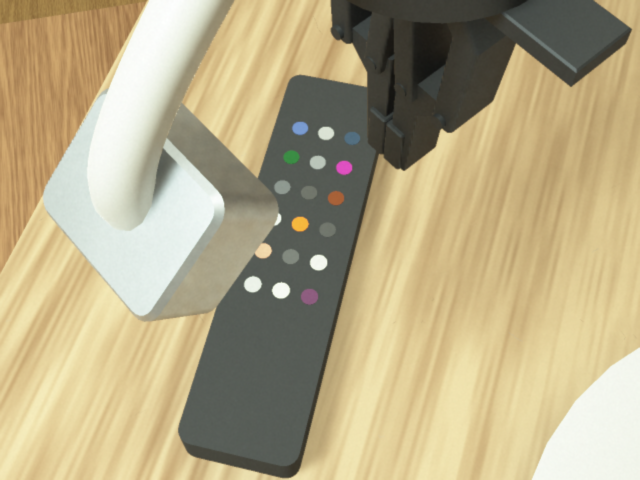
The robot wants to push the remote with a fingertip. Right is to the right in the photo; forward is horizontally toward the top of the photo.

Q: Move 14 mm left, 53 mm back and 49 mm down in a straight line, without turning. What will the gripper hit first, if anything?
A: Nothing
